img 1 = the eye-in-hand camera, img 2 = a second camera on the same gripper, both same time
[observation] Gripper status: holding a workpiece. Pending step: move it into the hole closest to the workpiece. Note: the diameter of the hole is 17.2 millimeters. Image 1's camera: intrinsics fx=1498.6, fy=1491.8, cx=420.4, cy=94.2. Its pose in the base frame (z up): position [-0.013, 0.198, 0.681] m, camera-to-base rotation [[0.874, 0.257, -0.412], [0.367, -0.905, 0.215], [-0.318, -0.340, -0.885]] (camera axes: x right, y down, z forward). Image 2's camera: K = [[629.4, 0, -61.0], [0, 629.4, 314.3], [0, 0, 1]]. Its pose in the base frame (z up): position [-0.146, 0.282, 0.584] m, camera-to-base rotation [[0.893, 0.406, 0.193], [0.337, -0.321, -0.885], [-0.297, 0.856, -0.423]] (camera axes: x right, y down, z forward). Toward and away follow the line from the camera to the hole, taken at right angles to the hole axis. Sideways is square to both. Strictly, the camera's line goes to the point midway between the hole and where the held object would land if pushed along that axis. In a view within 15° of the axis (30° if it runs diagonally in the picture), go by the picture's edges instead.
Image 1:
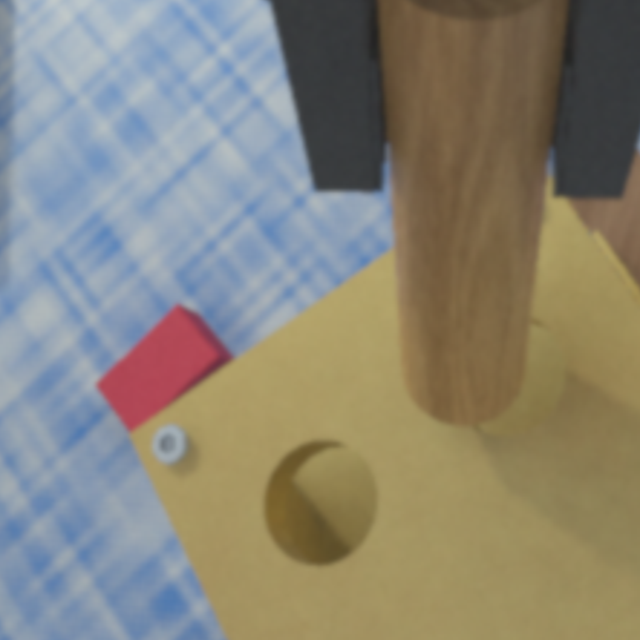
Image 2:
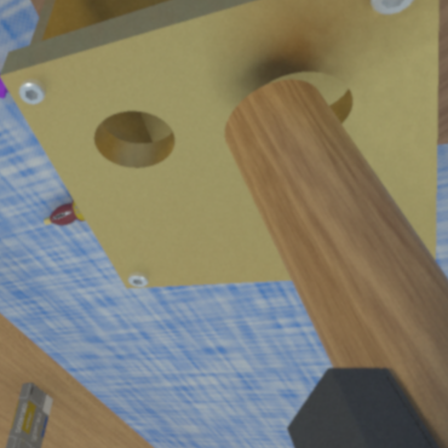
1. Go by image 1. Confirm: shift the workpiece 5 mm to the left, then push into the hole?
No. That move goes the wrong way. Tilt the workpiece's back end 17 degrees to the left and 12 degrees toward the bottom of the picture, pivoting on its tip. Shift the workpiece 5 mm to the right. Then push it straight in.
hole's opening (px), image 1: [504, 373]
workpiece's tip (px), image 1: [463, 367]
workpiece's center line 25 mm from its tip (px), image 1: [465, 287]
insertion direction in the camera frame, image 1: [0.32, 0.34, 0.89]
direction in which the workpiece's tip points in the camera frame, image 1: [0.01, 0.55, 0.84]
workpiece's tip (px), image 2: [272, 121]
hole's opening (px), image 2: [298, 109]
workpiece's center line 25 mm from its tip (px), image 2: [324, 211]
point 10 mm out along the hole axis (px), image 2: [295, 148]
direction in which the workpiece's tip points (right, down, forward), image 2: [0.00, -0.78, 0.63]
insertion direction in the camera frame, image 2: [0.30, -0.86, 0.42]
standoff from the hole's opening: 5 mm
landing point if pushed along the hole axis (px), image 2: [274, 103]
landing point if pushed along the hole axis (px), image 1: [473, 373]
